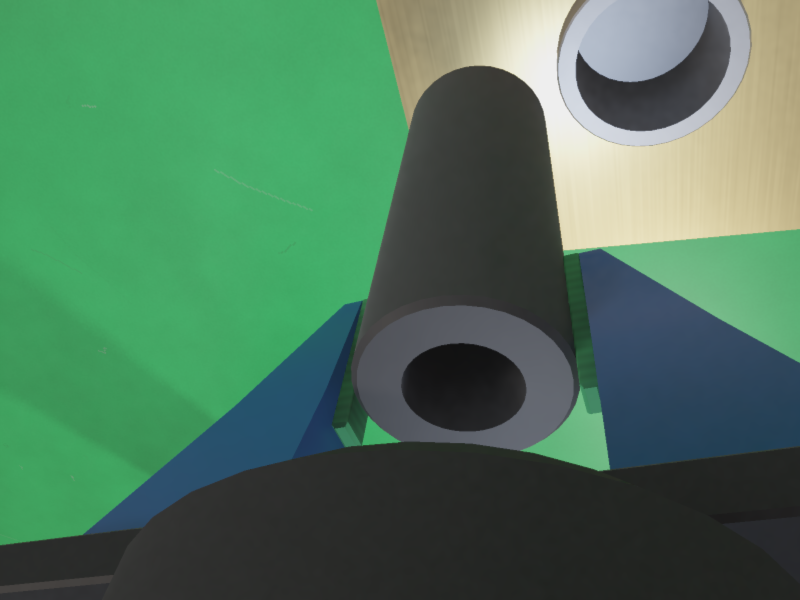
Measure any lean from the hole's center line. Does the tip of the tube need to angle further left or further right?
Further right
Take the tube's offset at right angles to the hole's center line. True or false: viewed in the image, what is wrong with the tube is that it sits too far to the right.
False
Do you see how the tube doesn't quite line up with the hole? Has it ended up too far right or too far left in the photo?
It's ended up too far left.
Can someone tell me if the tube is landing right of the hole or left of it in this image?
It's landing left of it.
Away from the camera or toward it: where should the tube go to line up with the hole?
Toward it
